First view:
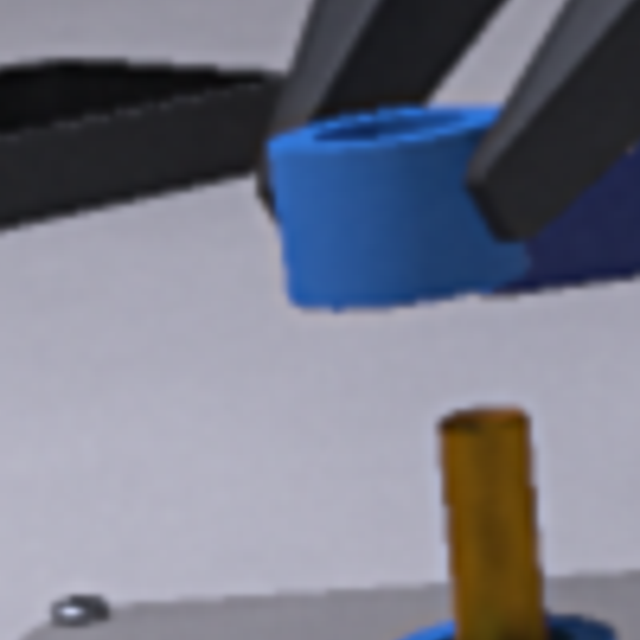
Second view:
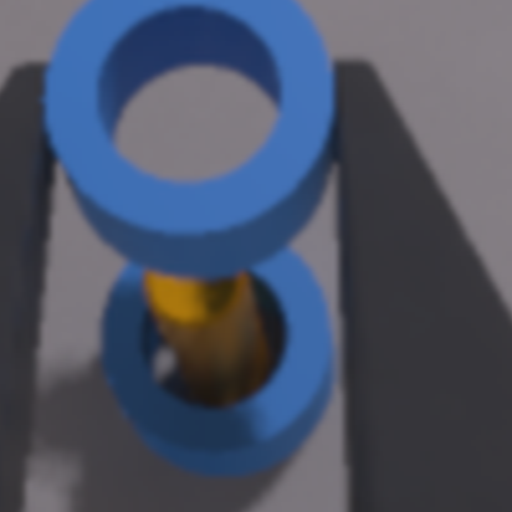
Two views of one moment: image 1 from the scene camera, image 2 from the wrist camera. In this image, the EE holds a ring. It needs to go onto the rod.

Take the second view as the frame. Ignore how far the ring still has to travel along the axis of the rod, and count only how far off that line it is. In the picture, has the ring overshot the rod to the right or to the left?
It has overshot to the right.
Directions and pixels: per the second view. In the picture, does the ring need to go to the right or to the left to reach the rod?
It needs to go to the left.
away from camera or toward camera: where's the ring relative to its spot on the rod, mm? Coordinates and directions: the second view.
away from camera, 5 mm
